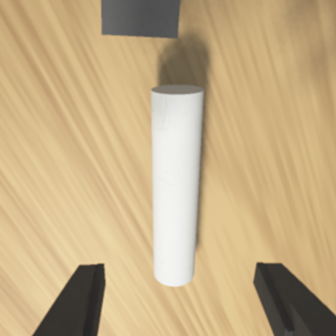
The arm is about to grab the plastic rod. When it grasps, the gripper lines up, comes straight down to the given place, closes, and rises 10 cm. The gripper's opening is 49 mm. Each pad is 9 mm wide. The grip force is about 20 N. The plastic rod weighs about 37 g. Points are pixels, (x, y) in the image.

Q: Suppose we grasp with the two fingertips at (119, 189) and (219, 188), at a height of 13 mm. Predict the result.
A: It's held firmly, and lifts cleanly.
